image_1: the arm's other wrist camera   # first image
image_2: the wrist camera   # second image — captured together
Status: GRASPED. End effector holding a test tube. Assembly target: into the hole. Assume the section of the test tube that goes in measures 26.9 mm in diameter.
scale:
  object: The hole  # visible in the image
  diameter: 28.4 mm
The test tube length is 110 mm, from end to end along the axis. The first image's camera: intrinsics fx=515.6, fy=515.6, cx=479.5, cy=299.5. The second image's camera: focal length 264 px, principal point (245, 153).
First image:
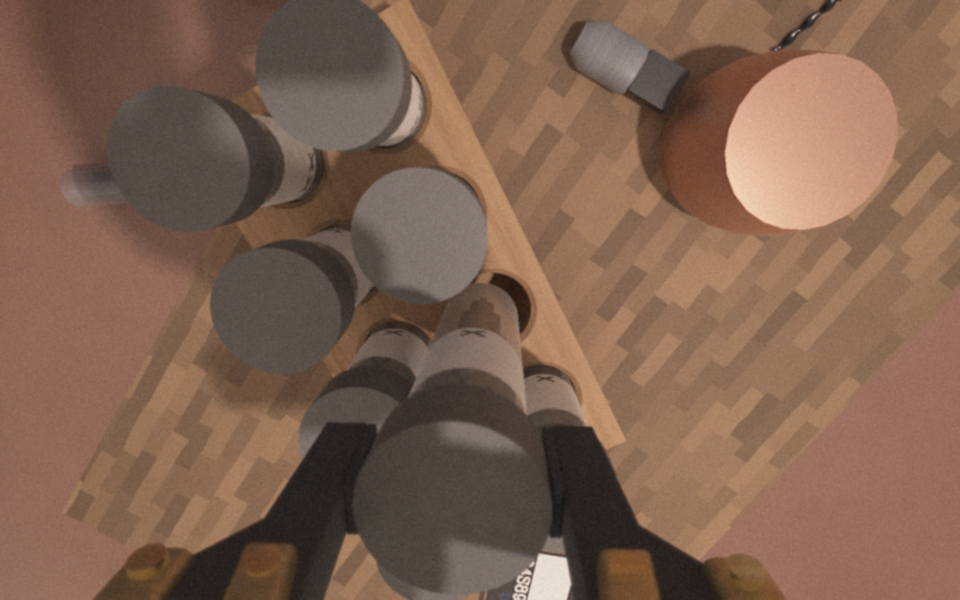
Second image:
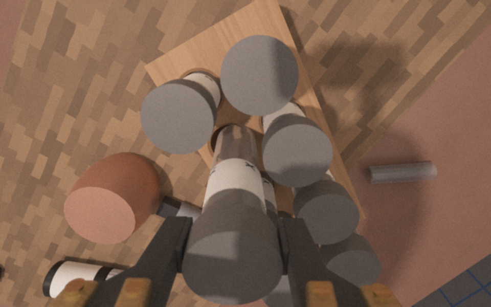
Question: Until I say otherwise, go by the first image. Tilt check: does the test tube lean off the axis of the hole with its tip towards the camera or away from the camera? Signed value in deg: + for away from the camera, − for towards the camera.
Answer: 0.6
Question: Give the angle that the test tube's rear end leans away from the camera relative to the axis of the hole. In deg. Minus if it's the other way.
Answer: -0.6
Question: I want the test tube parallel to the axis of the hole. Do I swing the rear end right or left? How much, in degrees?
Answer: right, 1.9°
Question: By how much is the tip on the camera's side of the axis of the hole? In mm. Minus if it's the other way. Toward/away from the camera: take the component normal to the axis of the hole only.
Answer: -2
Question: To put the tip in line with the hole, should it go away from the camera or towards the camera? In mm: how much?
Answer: towards, 2 mm
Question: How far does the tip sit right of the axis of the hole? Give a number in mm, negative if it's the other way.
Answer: -4
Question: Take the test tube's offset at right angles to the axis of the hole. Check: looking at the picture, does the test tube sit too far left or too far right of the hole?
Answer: Too far left
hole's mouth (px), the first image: (493, 311)
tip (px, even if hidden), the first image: (481, 317)
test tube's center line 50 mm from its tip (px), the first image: (473, 369)
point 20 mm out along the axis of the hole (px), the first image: (493, 328)
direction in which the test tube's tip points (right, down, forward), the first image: [0.04, -0.25, 0.97]
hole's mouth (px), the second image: (230, 144)
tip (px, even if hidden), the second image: (236, 142)
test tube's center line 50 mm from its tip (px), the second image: (235, 177)
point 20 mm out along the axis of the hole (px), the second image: (228, 156)
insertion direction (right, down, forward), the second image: [0.01, -0.40, 0.91]
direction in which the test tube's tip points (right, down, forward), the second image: [-0.02, -0.41, 0.91]
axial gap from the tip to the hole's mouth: 1 mm
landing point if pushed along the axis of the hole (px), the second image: (236, 141)
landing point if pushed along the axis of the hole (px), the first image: (481, 317)
